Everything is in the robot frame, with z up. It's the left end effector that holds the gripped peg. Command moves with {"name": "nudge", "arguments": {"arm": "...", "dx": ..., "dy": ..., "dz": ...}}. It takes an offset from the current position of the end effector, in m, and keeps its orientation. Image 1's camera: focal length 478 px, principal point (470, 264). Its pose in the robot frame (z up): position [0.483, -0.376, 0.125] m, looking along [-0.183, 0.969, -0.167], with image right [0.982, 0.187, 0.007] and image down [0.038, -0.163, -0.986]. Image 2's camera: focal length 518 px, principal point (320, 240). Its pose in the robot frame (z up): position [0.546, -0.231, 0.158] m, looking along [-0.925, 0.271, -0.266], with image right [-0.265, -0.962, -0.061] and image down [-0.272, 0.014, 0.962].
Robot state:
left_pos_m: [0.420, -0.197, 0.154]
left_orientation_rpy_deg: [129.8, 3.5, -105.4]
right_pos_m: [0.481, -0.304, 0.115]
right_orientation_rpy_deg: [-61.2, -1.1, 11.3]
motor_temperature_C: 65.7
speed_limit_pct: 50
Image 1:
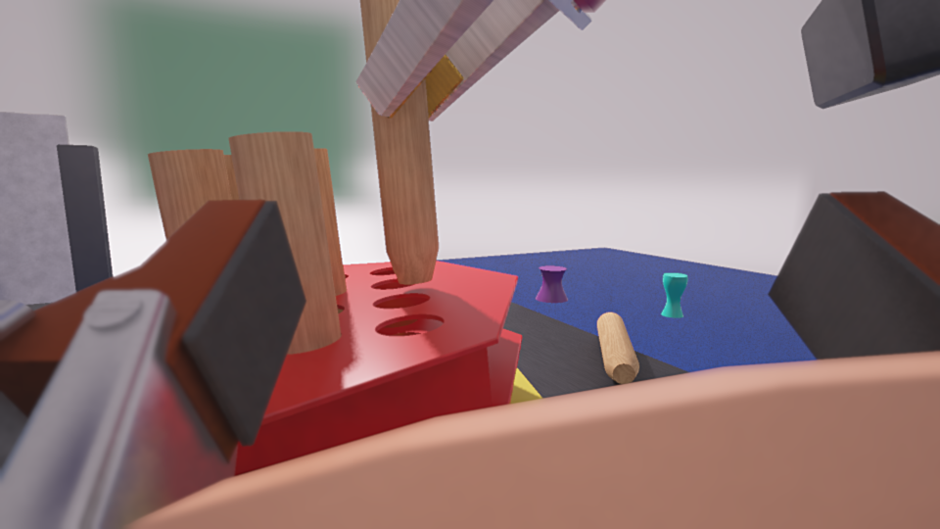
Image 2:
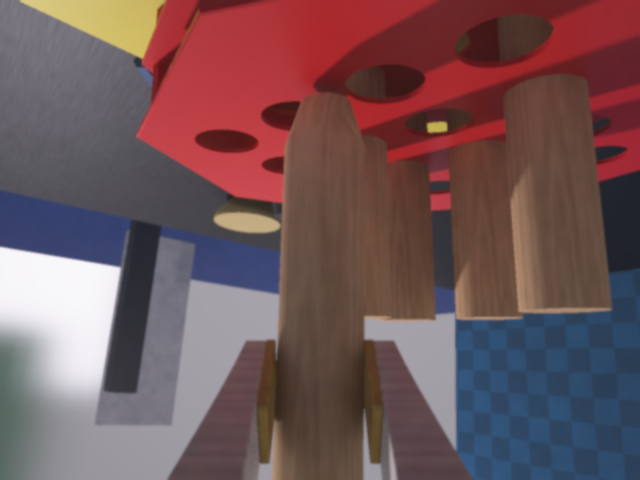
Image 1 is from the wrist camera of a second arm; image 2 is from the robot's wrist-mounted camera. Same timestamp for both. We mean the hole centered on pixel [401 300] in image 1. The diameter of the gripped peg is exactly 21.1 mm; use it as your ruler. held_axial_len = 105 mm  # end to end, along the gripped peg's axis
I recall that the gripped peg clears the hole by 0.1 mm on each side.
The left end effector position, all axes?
[0.420, -0.197, 0.154]
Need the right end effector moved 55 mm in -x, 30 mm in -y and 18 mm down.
{"name": "nudge", "arguments": {"arm": "right", "dx": -0.055, "dy": -0.030, "dz": -0.018}}
